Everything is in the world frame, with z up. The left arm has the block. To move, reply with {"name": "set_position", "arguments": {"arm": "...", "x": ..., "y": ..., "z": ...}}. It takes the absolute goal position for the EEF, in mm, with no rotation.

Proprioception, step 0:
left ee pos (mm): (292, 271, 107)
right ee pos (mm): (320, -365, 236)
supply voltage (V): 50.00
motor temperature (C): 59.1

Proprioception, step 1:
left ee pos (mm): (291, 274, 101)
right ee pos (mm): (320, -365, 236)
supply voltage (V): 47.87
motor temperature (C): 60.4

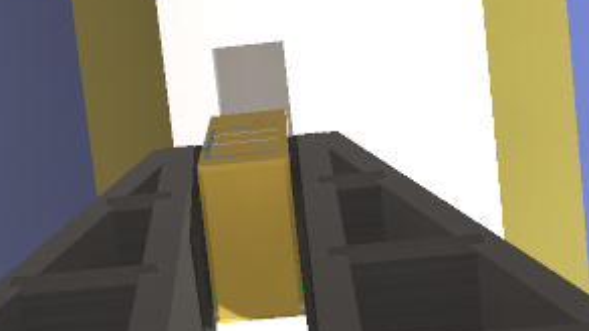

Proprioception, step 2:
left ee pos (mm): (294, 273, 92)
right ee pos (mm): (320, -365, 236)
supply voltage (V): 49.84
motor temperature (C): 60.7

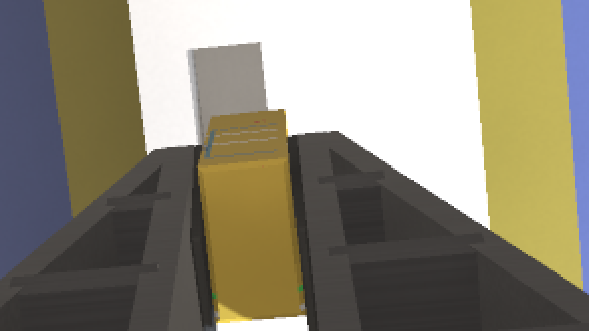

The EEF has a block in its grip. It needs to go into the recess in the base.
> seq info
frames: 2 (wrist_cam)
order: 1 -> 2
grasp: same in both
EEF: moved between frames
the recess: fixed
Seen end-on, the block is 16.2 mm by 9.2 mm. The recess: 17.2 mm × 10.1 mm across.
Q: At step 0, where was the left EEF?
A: (292, 271, 107)

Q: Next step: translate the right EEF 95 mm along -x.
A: {"name": "set_position", "arguments": {"arm": "right", "x": 225, "y": -365, "z": 236}}
